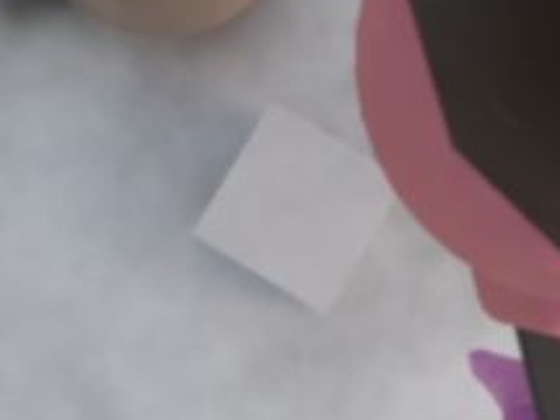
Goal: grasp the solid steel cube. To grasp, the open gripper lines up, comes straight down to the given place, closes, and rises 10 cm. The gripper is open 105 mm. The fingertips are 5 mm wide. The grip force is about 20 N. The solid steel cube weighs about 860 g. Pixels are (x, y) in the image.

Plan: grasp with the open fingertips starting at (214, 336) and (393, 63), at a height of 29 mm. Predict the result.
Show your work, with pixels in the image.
Way in: clear.
The fingers overlap it by 19 mm from their tips.
Width at the pads: 47 mm
Once gripped, the pads press on it head-on.
Weight: about 860 g
Center of mass: (296, 210), 1 mm horizontally from the middle of where it's gripped
The pads can hold that.
Answer: It's held firmly, and lifts cleanly.
